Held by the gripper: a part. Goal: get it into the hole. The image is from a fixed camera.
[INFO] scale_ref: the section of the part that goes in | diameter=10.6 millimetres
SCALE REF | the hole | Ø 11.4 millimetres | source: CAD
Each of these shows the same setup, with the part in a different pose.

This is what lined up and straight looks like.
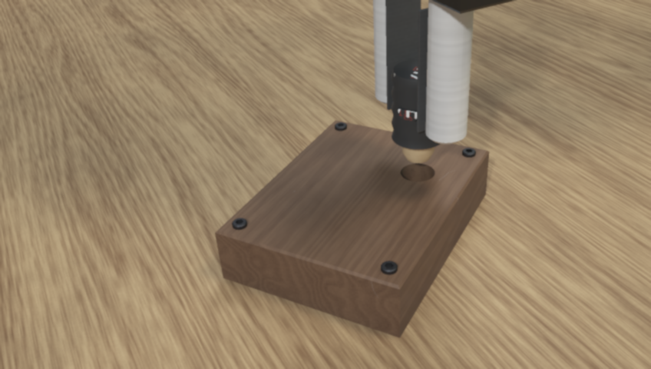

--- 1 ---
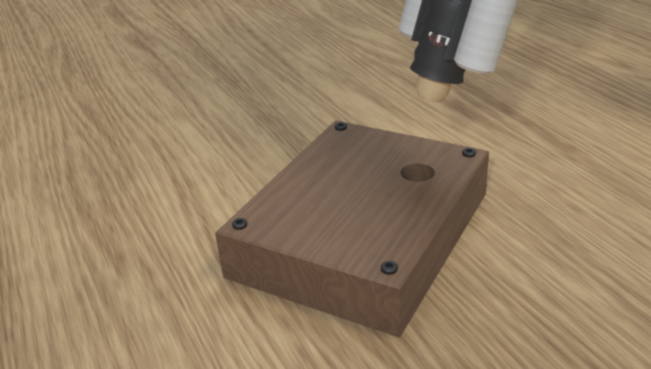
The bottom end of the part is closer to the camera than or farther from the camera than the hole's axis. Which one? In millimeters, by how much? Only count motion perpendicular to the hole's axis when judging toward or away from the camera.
farther, 2.0 mm

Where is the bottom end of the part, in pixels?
(429, 97)

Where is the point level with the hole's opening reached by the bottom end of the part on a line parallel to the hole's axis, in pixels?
(427, 169)

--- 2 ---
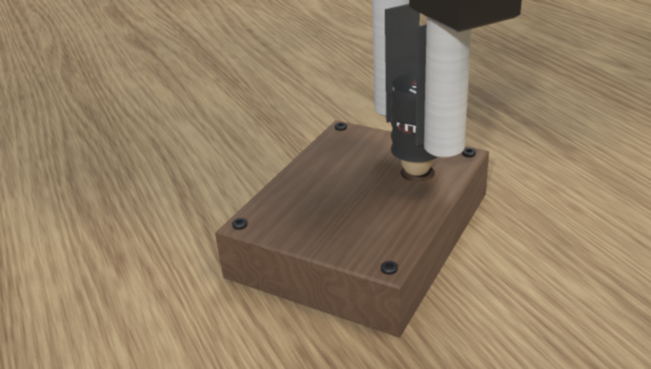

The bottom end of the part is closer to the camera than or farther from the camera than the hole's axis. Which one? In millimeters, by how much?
farther, 0.2 mm

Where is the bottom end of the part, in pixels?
(416, 169)

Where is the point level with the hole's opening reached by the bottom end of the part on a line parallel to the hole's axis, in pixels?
(416, 172)

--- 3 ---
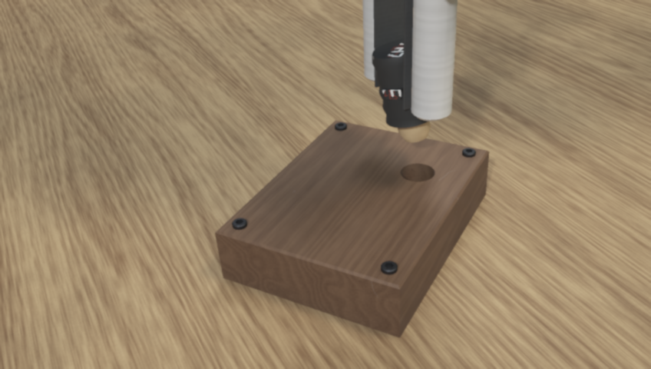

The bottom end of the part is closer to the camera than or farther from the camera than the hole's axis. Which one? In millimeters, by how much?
farther, 4.3 mm

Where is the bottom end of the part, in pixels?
(416, 136)

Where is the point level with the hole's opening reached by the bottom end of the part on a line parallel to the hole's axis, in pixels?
(415, 165)

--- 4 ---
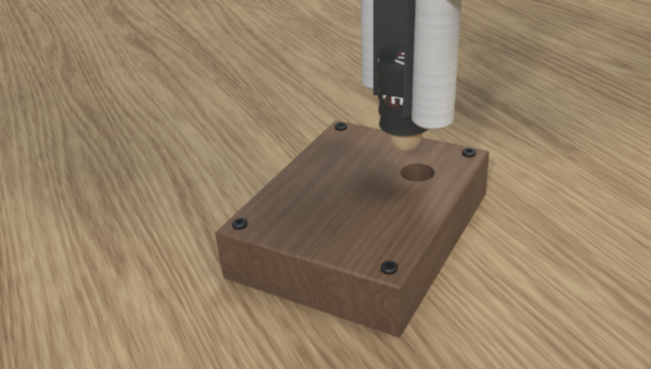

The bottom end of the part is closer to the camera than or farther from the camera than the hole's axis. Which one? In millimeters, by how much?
closer, 2.1 mm

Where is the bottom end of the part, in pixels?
(406, 143)

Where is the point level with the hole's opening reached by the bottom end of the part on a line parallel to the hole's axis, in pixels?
(406, 175)

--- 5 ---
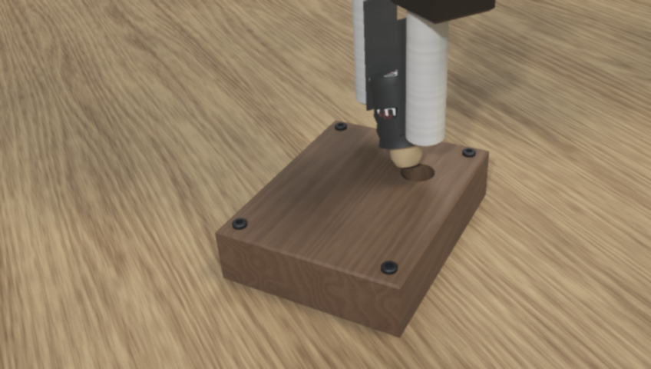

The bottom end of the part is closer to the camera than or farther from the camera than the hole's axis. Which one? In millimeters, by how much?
farther, 3.1 mm

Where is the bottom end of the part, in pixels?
(407, 163)

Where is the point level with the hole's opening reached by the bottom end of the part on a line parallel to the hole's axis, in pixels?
(407, 167)
